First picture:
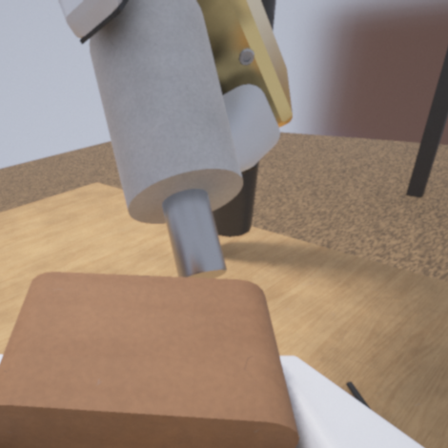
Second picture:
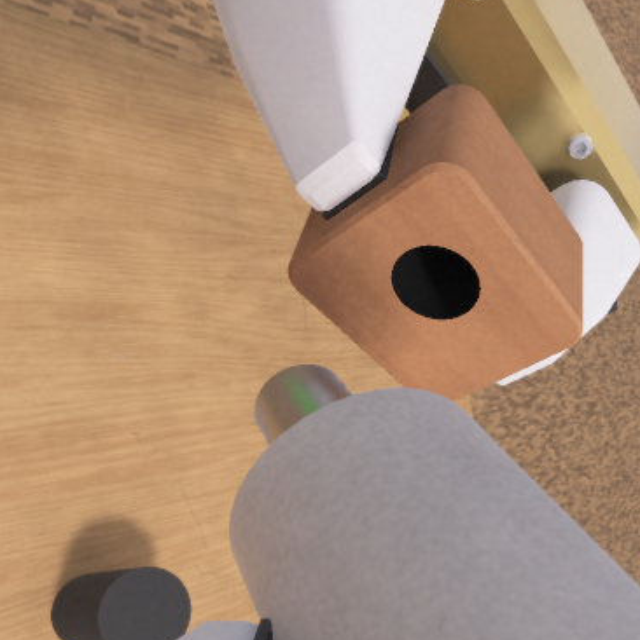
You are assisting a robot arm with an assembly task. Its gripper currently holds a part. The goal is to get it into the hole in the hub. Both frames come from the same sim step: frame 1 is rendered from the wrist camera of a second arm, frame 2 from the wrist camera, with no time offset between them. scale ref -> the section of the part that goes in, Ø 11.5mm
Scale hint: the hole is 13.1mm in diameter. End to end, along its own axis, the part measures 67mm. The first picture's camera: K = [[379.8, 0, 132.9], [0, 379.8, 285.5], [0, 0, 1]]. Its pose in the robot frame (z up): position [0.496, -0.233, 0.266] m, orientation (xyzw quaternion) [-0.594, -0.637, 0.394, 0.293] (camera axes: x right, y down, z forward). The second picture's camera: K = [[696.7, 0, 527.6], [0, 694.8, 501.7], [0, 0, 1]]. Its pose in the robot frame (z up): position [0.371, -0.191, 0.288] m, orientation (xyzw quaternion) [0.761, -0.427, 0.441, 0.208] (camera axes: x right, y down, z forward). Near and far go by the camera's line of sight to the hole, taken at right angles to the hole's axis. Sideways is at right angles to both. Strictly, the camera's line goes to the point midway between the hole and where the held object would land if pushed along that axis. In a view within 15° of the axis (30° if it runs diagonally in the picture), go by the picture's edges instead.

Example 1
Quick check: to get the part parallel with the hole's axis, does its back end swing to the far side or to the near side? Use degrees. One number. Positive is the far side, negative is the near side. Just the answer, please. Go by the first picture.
35
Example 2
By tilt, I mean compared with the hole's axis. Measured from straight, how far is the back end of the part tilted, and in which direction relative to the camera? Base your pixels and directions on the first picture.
35°, toward the camera
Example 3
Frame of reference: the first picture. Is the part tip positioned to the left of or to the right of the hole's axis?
right
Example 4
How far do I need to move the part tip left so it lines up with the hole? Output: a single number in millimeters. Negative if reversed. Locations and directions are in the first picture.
7.8
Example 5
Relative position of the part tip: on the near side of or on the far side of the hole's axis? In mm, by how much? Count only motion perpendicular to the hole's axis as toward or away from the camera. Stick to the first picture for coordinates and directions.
far side, 11.1 mm
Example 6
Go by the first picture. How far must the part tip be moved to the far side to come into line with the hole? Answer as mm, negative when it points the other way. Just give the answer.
-11.1
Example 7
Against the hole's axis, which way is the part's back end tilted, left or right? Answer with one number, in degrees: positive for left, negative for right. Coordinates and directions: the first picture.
11
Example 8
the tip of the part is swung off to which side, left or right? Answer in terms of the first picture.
right
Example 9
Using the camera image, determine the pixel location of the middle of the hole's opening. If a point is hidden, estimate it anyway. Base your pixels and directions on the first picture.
[165, 335]
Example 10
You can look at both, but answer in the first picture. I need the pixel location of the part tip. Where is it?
[203, 277]
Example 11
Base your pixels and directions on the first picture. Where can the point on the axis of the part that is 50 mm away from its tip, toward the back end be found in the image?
[159, 96]
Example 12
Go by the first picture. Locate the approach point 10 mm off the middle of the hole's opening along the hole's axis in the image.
[166, 293]
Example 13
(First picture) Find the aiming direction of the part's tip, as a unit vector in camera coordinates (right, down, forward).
[0.19, 0.96, -0.21]
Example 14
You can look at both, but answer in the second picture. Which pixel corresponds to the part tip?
[300, 403]
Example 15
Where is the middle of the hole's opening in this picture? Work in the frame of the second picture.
[436, 284]
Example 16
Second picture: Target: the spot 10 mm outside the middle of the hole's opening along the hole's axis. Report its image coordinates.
[427, 330]
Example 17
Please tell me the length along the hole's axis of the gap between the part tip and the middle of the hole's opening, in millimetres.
26.2 mm
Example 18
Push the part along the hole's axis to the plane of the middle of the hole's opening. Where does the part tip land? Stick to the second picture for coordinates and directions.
[342, 271]
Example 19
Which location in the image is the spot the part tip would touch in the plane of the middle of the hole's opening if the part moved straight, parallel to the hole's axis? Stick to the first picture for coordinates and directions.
[211, 371]
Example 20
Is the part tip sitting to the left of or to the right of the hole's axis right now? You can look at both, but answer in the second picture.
left
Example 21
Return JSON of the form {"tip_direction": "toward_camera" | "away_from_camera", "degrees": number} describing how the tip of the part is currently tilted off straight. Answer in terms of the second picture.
{"tip_direction": "away_from_camera", "degrees": 21}
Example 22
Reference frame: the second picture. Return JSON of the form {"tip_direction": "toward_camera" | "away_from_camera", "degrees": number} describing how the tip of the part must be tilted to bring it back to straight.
{"tip_direction": "toward_camera", "degrees": 21}
